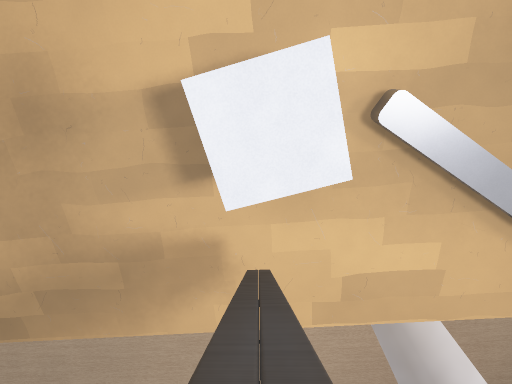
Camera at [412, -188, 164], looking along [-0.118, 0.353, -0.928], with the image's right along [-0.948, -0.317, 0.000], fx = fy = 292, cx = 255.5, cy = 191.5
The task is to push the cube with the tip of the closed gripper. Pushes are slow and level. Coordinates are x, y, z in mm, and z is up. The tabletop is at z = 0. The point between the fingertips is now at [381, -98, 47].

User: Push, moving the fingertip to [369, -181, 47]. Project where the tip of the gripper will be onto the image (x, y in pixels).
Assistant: [352, 129]

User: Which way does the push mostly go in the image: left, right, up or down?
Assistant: up

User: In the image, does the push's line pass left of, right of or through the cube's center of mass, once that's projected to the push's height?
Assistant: Right of it

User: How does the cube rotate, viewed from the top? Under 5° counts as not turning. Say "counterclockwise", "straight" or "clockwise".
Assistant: counterclockwise
